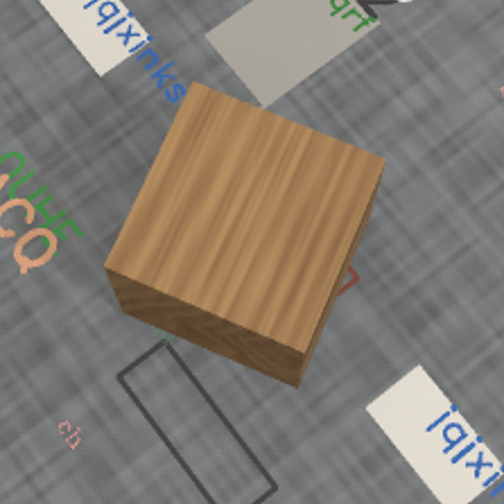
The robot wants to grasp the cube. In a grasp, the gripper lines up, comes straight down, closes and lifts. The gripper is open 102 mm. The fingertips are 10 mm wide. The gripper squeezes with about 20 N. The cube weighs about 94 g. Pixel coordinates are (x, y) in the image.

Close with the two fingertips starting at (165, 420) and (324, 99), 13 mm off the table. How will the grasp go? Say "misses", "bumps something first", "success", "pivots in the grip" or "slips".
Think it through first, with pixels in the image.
Way in: clear.
The fingers overlap it by 41 mm from their tips.
Width at the pads: 54 mm
Once gripped, the pads press on it head-on.
Weight: about 94 g
Center of mass: (247, 240), 1 mm horizontally from the middle of where it's gripped
The pads can hold that.
Answer: success
